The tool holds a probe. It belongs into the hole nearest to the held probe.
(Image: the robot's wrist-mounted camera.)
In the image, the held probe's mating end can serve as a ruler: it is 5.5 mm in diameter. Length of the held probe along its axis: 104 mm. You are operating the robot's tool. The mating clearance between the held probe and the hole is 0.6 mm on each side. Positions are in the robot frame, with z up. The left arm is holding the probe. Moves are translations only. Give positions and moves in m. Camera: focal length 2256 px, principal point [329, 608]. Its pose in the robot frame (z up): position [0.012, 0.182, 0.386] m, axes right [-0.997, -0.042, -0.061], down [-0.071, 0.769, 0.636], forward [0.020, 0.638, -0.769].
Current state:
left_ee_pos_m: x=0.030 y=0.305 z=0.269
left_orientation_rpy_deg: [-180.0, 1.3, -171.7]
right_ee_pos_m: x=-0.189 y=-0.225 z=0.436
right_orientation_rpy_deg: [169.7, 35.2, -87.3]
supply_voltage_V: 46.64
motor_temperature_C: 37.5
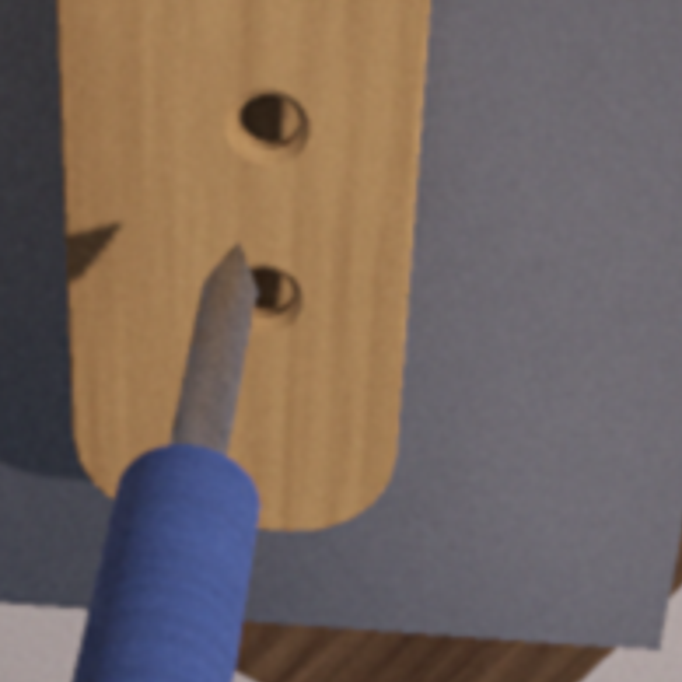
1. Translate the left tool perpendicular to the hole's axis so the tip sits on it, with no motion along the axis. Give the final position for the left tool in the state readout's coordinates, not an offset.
x=0.029 y=0.303 z=0.269
